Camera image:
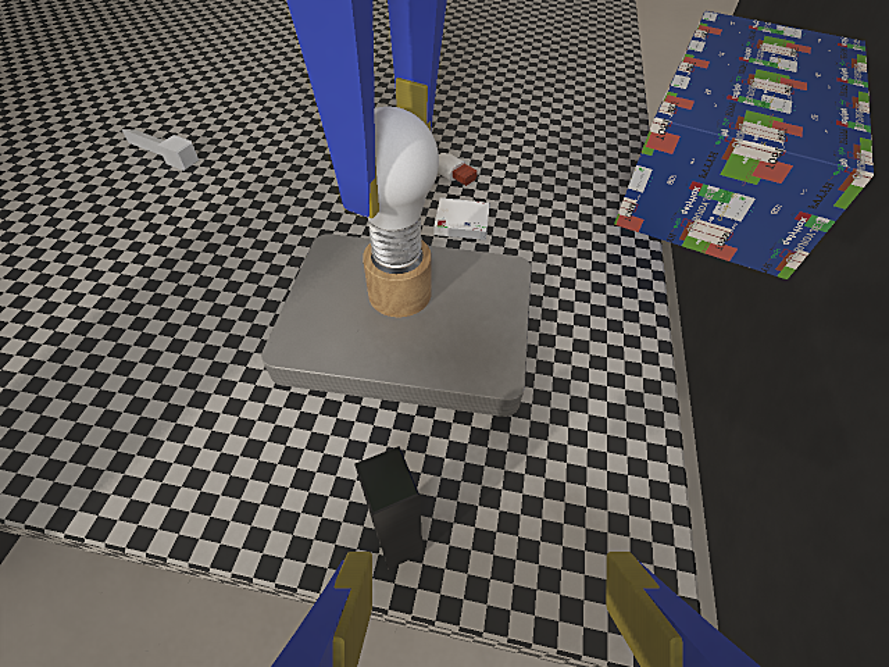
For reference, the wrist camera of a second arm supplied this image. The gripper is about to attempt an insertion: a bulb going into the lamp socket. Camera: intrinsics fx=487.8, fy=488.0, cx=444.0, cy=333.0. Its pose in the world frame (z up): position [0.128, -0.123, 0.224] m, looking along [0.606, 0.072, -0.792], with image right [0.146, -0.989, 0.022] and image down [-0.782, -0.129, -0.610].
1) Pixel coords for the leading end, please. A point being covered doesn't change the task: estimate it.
(396, 252)
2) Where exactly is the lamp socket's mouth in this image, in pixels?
(397, 255)
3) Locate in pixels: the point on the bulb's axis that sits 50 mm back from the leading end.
(390, 167)
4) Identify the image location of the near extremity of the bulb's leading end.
(398, 268)
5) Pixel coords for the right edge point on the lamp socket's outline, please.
(423, 253)
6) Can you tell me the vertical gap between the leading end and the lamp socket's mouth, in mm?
2.2 mm
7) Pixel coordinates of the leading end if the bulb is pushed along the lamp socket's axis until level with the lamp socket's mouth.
(397, 255)
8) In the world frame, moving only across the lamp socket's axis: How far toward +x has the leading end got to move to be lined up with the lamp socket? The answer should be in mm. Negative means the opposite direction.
0.0
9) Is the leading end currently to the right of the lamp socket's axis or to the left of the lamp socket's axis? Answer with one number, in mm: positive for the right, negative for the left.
-0.1
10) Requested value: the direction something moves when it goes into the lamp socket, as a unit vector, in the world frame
[0.00, 0.00, -1.00]
